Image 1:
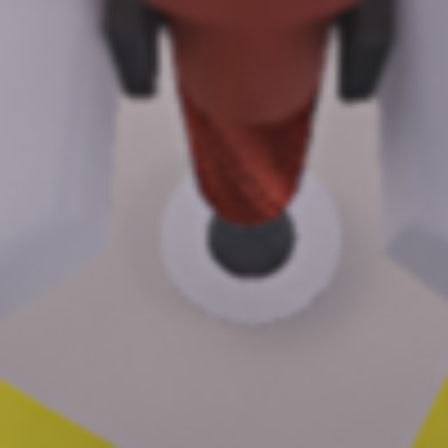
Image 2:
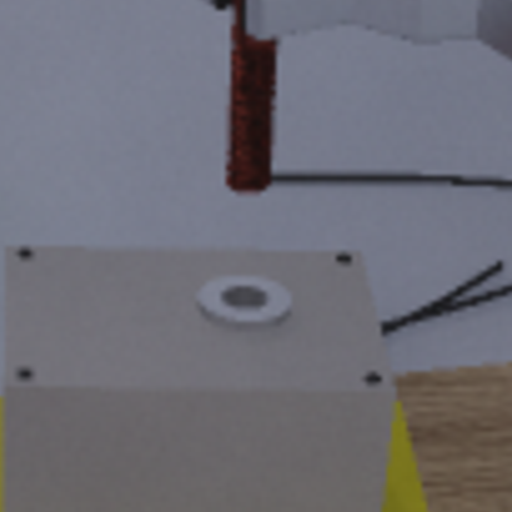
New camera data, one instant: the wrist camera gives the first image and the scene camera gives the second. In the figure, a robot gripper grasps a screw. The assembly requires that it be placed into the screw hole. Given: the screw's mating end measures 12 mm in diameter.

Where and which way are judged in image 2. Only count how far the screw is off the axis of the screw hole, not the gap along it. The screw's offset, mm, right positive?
-1 mm

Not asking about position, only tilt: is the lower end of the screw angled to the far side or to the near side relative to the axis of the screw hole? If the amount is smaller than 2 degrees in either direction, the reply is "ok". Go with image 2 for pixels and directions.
ok

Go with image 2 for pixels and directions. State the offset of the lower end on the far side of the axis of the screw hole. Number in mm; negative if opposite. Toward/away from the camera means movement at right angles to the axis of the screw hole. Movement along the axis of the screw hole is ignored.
-2

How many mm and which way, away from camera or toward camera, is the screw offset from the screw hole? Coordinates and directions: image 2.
2 mm toward the camera.
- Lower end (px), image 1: (248, 176)
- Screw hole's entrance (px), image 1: (251, 236)
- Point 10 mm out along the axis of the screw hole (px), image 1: (251, 226)
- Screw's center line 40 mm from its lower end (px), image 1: (249, 53)
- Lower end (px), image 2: (248, 184)
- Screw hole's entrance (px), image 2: (245, 297)
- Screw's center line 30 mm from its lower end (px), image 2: (253, 77)
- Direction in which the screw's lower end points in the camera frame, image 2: [0.00, 0.81, 0.59]
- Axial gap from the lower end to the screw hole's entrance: 34 mm
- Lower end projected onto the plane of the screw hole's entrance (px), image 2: (239, 300)
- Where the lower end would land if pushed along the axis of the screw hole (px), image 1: (247, 222)
